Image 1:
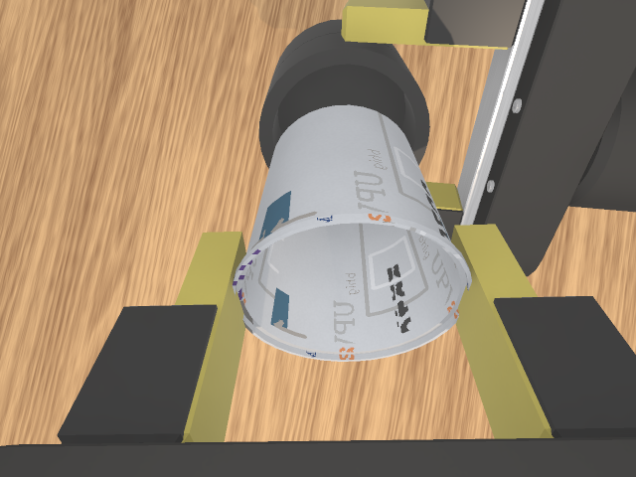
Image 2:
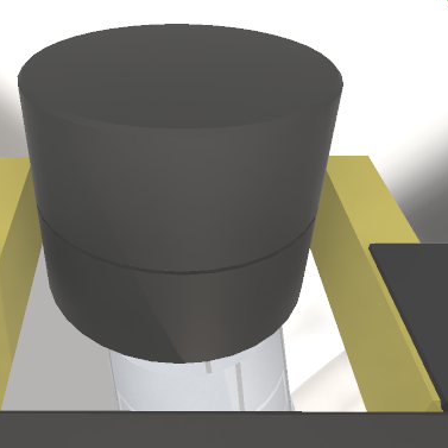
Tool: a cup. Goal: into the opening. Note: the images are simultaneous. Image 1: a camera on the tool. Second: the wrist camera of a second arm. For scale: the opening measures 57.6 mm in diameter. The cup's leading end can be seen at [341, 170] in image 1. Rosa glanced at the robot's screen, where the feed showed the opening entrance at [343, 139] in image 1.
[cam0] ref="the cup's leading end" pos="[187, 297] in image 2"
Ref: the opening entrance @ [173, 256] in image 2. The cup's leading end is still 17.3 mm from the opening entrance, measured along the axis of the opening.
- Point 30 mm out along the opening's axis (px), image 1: [347, 175]
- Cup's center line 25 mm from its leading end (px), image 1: [344, 214]
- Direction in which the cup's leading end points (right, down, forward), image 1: [0.00, -0.72, 0.70]
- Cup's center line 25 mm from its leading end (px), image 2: [196, 353]
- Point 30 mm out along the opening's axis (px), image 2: [171, 330]
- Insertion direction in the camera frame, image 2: [-0.01, -0.86, -0.50]
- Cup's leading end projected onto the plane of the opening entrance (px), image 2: [189, 253]
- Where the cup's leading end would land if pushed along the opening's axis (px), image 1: [339, 149]
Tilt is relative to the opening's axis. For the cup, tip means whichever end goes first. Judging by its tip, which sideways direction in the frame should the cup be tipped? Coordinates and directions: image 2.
Right
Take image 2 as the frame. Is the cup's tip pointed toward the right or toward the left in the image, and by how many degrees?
Toward the left, 8°
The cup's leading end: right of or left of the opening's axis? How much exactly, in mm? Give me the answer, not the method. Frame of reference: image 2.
4.5 mm right
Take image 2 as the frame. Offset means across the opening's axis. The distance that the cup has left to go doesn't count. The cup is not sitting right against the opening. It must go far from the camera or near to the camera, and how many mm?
Near to the camera, by 1.7 mm.
